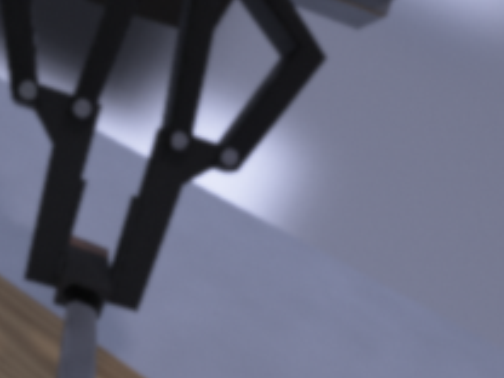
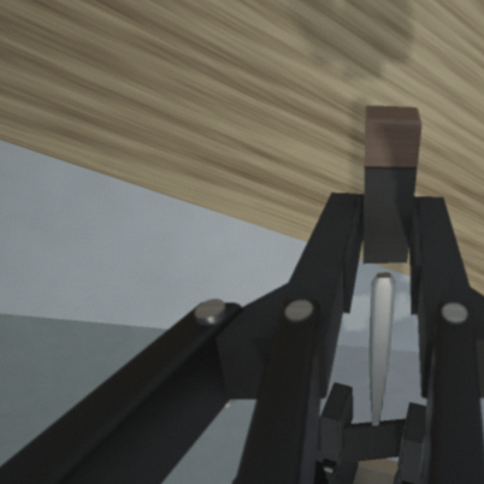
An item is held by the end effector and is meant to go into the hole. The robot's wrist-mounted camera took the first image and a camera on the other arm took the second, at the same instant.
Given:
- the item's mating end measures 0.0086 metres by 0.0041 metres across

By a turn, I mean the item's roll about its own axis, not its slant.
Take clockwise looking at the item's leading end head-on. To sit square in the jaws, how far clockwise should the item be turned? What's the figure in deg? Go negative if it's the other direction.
+18
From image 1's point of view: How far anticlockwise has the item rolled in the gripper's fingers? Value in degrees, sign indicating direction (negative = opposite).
-18
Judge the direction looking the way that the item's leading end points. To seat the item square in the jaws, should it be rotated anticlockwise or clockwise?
Anticlockwise
